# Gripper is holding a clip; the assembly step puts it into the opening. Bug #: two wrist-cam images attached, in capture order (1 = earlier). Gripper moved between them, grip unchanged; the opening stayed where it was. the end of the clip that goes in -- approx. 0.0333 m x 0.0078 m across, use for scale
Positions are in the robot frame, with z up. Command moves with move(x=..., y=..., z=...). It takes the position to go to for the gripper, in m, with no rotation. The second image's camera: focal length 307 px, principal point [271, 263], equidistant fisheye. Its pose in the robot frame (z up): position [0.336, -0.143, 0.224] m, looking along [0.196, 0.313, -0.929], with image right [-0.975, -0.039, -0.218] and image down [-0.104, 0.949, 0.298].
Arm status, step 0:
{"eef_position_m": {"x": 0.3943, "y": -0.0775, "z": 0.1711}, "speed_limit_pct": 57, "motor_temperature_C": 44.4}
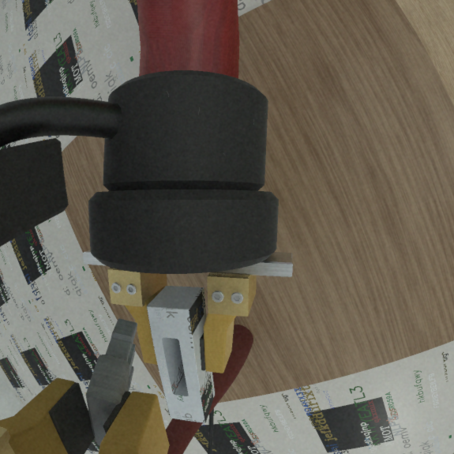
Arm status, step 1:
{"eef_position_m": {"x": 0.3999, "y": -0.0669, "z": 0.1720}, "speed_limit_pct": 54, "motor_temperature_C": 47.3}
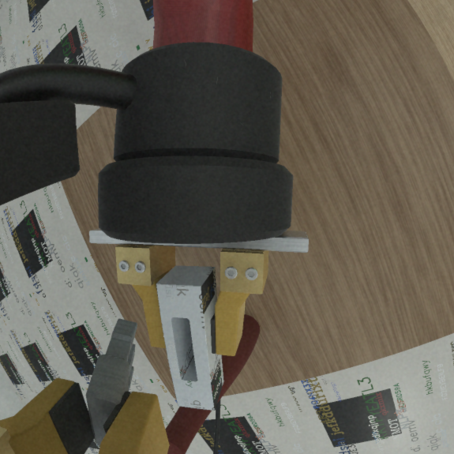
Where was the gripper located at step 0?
{"x": 0.3943, "y": -0.0775, "z": 0.1711}
